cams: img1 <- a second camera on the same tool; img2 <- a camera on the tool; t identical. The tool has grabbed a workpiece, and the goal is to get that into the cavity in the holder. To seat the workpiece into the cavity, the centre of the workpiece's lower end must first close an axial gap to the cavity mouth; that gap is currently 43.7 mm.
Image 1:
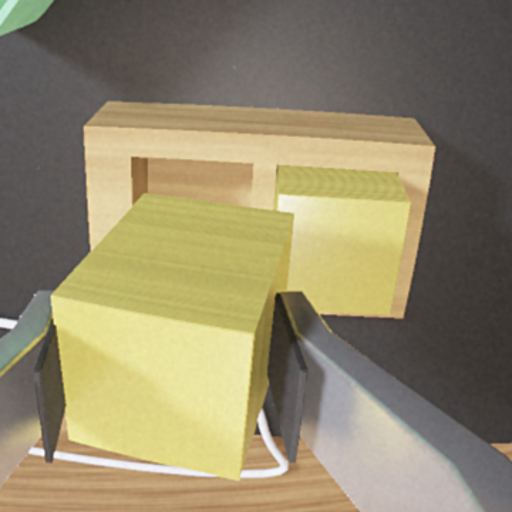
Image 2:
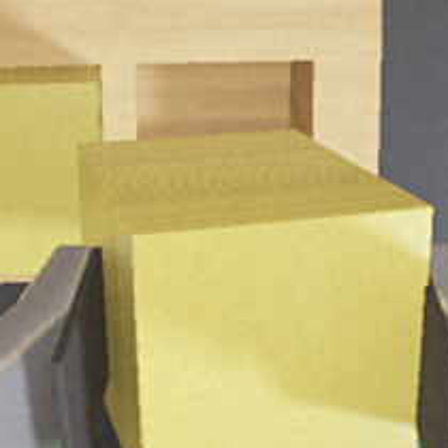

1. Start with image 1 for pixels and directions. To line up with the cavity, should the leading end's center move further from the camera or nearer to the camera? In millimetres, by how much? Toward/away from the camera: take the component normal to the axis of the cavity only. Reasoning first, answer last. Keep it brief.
Image 1: leading end at [215, 269], cavity at [190, 215]
Image 2: leading end at [189, 242], cavity at [226, 150]
Let g be the gap along the axis, d the offset away from image 1's camera, and s the offset to the right in image 1
s ≈ 10.4 mm
In image 1 it looks 11.5 mm out along the axis: 0.44 g + 0.89 d - 0.05 s = 11.5
In image 2 it looks 11.0 mm out along the axis: 0.25 g - 0.76 d - 0.6 s = 11.0
Solving: g = 44.0 mm, d = -8.2 mm
Final answer: Further, 8.2 mm

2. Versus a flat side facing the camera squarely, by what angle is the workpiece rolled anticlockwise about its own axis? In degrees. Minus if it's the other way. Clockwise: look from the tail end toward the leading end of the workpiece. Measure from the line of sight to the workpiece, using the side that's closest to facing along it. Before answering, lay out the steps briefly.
Across its leading end, its midline runs from [145, 258] to [288, 280]
Square to the camera, that would run from [150, 236] to [280, 302]
So it's rolled about 21° anticlockwise
Final answer: +21
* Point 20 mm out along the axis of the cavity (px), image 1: [182, 244]
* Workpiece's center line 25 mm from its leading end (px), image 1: [187, 323]
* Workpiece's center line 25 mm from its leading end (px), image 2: [230, 293]
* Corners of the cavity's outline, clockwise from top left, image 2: [134, 63], [314, 59], [312, 230], [139, 238]
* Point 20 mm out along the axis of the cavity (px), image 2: [238, 172]
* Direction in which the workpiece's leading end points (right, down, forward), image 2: [-0.31, -0.17, 0.94]
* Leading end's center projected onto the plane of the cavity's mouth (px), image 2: [173, 179]
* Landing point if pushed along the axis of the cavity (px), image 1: [227, 200]
